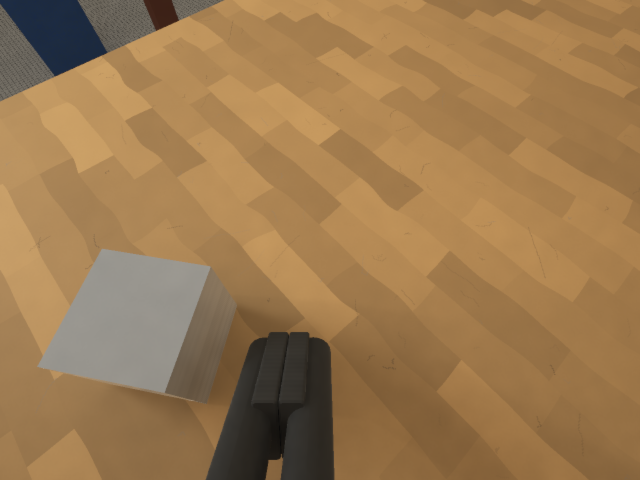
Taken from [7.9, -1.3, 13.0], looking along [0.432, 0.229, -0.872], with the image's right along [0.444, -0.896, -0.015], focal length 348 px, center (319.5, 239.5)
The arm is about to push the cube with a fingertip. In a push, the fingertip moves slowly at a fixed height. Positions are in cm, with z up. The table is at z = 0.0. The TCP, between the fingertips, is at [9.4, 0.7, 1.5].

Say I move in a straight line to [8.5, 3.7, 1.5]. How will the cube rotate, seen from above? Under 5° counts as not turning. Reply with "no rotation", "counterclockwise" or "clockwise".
no rotation

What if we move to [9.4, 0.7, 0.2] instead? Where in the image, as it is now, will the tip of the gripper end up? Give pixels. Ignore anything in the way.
[294, 361]
